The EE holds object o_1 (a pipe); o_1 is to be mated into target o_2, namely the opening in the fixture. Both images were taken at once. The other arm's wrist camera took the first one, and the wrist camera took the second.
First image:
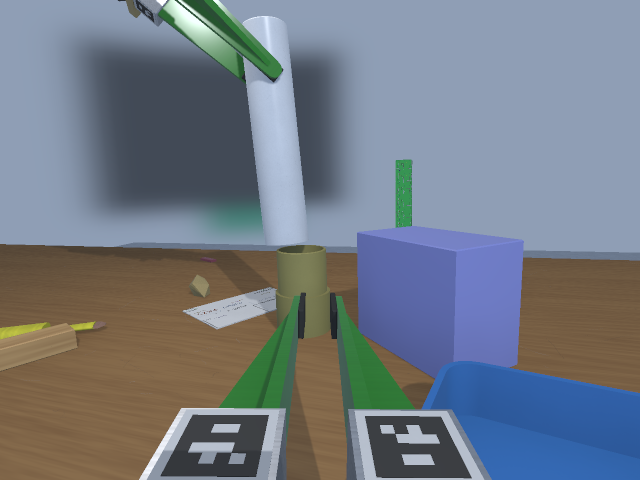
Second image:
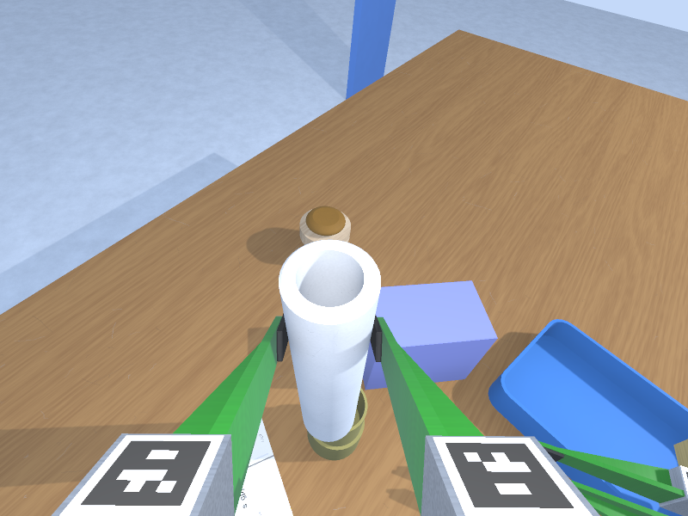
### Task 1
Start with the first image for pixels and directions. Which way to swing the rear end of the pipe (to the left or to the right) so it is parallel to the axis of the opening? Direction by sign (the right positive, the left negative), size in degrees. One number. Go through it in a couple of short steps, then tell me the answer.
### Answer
Tip at (287,241)
50 mm back along its center line: (278,166)
If it were straight, that would be at (283,166)
The difference has a component of 4.9 px to the left
At about 1.54 px/mm, that's 4.9 / 1.54 = 3.2 mm
Its rear end leans asin(3.2 / 50) = 4° that way, so its tip points to the right
=> 4

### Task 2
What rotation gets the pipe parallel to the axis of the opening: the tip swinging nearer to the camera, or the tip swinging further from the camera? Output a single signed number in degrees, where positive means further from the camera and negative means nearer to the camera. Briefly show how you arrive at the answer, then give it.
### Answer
If it were straight, the pipe would be seen about 81° from end-on
It's seen about 83° from end-on
Its rear end leans 83 - 81 = 2° further from the camera, so its tip points nearer to the camera
=> 2

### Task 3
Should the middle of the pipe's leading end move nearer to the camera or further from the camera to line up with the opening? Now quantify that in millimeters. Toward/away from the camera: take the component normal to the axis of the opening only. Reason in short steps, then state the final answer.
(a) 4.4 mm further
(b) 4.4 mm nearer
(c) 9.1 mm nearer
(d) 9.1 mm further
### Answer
The first image: tip at (287,241), opening at (301,248)
The second image: tip at (328,413), opening at (339,403)
Let g be the gap along the axis, d the offset away from the first image's camera, and s the offset to the right in the first image
s ≈ -9.2 mm
In the first image it looks 5.1 mm out along the axis: 0.98 g + 0.18 d = 5.1
In the second image it looks -4.9 mm across the axis (right is positive): -1.0 d + 0.05 s = -4.9
Solving: g = 4.4 mm, d = 4.4 mm
=> b

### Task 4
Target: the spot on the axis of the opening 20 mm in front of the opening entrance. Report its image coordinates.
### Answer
(299,218)

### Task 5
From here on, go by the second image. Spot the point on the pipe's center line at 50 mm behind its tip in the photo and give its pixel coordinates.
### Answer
(328,383)

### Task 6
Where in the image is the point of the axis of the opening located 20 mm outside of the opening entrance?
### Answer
(342,390)

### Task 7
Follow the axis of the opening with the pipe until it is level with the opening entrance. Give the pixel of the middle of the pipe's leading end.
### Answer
(328,416)

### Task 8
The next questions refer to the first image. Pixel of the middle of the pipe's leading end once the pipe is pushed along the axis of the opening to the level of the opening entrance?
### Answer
(287,248)

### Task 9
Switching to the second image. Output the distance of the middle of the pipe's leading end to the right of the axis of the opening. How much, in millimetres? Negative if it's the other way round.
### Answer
-5.2
